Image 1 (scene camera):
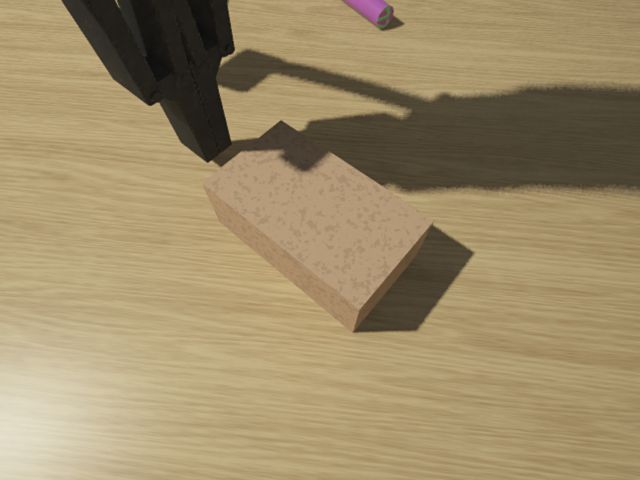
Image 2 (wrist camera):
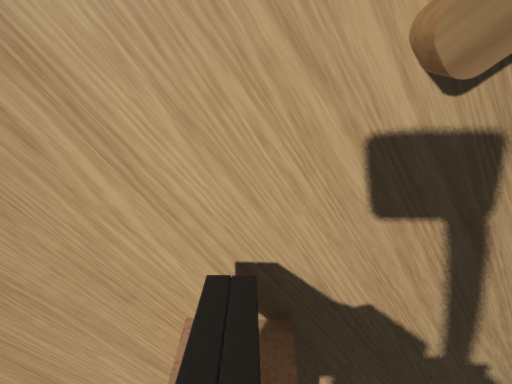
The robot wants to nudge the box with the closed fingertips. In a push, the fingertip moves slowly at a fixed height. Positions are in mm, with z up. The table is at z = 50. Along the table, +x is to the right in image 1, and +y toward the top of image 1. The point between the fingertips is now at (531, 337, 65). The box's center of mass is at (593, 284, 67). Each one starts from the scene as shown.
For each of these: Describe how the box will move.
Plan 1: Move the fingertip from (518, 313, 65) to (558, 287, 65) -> It slides, and turns counterclockwise by about 5° (seen from above).
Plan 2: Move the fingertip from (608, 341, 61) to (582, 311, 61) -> It slides, and turns counterclockwise by about 20° (seen from above).
